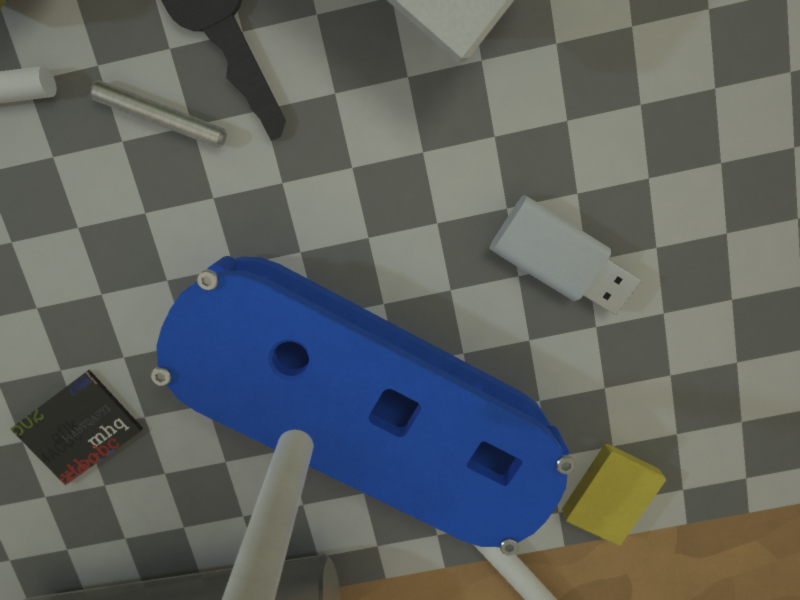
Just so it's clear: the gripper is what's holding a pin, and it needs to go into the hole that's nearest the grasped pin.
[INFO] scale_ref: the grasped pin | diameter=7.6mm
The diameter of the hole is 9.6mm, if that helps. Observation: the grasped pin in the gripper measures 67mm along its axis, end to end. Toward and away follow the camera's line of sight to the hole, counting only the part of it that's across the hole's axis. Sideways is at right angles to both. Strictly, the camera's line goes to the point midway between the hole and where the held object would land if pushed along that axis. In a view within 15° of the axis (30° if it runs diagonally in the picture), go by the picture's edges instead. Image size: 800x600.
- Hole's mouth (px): [289, 360]
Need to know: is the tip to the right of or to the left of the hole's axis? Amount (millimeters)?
Right, 9.0 mm
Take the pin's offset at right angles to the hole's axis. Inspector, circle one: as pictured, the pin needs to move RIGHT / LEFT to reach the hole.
Left
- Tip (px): [295, 445]
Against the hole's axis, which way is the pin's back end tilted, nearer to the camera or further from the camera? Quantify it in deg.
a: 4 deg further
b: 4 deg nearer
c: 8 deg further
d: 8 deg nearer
a
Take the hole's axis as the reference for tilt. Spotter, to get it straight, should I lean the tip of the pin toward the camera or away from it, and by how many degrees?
Away from the camera, 4°
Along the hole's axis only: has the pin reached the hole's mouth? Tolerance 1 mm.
No
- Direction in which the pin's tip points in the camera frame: [0.00, -0.33, 0.94]
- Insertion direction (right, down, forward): [0.00, -0.27, 0.96]
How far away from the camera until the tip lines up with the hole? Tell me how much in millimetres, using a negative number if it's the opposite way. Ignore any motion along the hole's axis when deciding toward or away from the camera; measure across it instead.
-5.1
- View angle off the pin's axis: 33 deg
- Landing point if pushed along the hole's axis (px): [315, 389]
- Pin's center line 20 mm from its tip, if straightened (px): [277, 496]
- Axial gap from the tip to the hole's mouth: 30.5 mm
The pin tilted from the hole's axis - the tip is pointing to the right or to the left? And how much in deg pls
Left, 2 deg
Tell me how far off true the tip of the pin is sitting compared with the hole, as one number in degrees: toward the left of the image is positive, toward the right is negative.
2°
